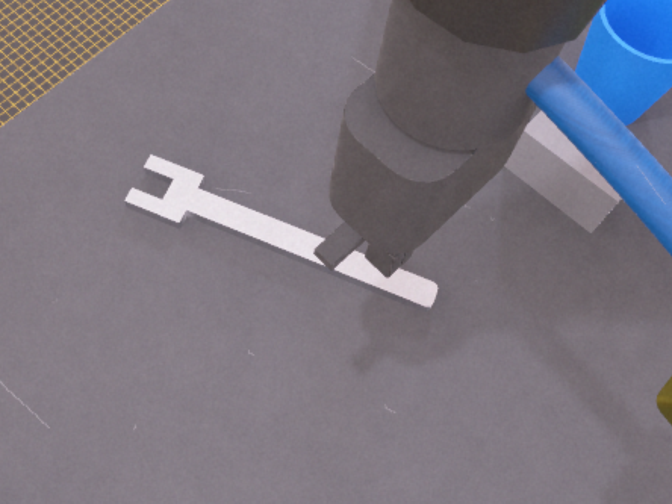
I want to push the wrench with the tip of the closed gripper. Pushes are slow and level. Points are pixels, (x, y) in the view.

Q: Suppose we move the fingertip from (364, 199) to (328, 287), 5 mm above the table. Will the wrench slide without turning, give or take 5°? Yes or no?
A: No
